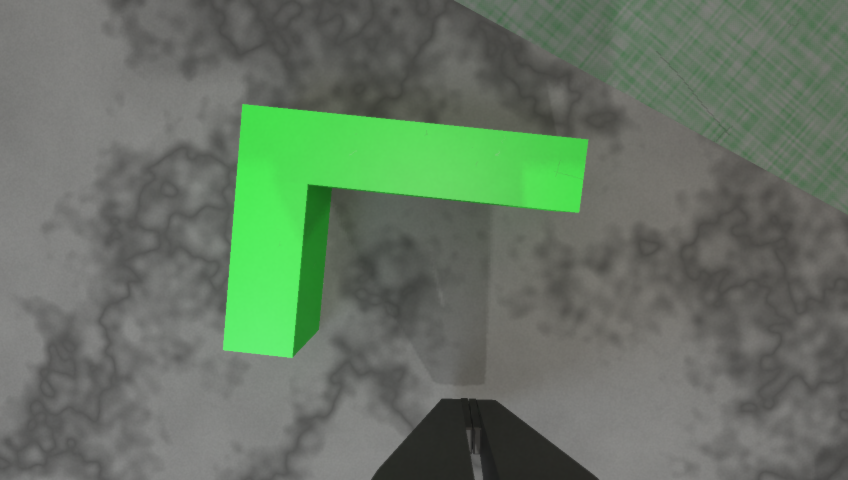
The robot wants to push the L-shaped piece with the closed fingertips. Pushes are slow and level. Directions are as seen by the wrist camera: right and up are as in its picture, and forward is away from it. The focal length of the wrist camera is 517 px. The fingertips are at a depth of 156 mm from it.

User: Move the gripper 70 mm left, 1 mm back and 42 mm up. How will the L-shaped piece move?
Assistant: It slides, and turns clockwise by about 40° (seen from above).
